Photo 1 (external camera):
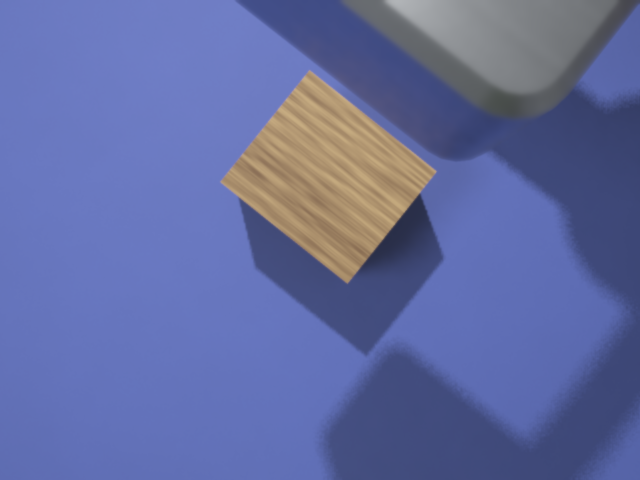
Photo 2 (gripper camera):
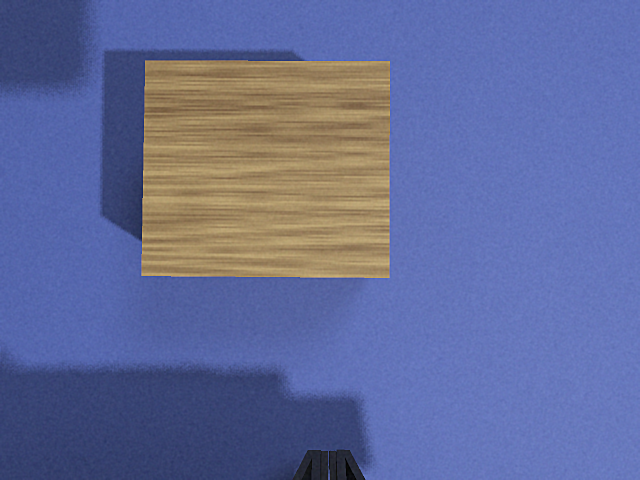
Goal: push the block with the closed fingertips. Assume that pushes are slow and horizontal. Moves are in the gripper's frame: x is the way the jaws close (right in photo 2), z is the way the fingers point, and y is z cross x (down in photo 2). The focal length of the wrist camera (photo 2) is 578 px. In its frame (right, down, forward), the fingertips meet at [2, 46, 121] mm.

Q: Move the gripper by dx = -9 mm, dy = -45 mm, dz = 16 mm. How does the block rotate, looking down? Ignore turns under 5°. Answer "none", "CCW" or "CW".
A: none

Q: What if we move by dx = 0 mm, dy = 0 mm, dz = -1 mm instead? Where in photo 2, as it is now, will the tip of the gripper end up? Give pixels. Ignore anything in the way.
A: [328, 462]

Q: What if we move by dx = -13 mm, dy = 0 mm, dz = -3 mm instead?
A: [262, 467]
